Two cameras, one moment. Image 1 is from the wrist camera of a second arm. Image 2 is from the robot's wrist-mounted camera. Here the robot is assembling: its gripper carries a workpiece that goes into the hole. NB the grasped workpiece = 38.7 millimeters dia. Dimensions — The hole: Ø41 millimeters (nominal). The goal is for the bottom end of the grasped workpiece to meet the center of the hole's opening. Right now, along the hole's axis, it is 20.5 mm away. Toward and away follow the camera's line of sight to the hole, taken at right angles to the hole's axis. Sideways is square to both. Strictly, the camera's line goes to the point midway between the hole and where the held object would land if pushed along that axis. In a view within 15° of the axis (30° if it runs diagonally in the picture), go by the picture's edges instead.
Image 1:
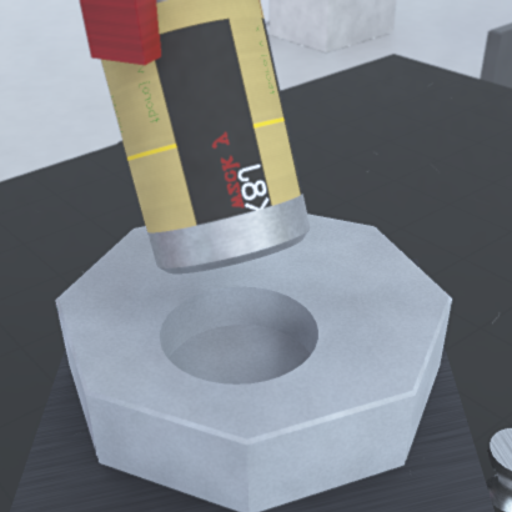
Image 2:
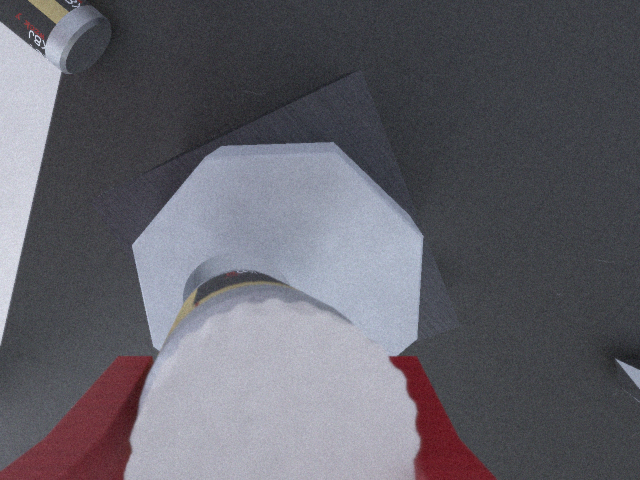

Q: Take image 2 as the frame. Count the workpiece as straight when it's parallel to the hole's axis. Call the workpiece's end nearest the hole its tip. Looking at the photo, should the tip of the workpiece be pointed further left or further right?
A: It should be pointed further right.

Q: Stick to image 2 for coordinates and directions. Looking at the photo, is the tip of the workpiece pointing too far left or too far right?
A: It's pointing too far left.

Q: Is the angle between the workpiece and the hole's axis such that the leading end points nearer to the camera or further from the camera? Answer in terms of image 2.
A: further

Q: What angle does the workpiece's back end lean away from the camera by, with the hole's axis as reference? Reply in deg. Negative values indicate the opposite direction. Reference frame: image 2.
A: -26

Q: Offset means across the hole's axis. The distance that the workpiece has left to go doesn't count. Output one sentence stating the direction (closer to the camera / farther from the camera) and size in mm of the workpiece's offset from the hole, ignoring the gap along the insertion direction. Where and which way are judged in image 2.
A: The workpiece is 3.9 mm closer to the camera.

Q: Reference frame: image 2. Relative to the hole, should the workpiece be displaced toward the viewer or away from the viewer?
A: Away from the viewer

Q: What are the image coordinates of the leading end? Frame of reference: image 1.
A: [234, 253]

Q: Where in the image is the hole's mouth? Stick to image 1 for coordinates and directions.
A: [238, 331]

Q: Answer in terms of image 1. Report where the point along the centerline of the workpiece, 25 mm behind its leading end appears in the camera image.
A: [210, 152]

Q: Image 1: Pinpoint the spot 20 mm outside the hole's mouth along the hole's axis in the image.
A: [236, 266]

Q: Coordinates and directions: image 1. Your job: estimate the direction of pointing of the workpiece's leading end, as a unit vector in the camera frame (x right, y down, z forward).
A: [0.24, 0.94, 0.23]

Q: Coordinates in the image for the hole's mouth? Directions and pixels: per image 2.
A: [239, 304]

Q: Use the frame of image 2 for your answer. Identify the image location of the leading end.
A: [240, 330]

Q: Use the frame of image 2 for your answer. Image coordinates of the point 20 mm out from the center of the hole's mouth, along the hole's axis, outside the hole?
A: [227, 336]

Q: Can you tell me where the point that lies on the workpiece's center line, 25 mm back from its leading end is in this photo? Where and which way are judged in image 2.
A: [246, 348]

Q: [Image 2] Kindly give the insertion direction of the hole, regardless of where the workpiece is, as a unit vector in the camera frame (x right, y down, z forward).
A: [0.00, -0.36, 0.93]

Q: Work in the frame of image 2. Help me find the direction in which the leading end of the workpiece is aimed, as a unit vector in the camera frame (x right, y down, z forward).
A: [-0.26, 0.02, 0.97]

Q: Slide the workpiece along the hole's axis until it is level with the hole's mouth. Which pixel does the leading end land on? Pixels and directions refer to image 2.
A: [250, 298]

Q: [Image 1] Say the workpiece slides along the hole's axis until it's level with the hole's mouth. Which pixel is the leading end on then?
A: [237, 320]

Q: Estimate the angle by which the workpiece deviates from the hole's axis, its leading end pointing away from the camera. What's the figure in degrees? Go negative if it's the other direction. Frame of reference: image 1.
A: -24
